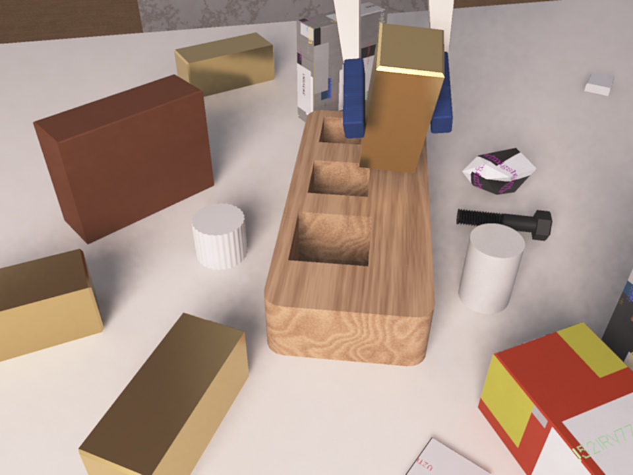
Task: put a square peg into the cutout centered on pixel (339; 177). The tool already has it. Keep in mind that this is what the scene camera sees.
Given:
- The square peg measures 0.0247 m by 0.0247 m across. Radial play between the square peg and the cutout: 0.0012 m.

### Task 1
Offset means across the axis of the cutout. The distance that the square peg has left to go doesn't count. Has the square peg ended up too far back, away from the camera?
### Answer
Yes
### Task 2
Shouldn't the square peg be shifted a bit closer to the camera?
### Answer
Yes
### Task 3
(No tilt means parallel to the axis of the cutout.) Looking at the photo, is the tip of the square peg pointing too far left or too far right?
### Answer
It's pointing too far left.
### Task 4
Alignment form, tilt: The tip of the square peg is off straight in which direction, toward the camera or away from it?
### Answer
The tip is off straight by 19.9° away from the camera.
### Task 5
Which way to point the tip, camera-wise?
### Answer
Toward the camera.
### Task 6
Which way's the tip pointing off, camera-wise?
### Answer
Away from the camera.
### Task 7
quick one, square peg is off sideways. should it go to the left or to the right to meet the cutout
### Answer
to the left
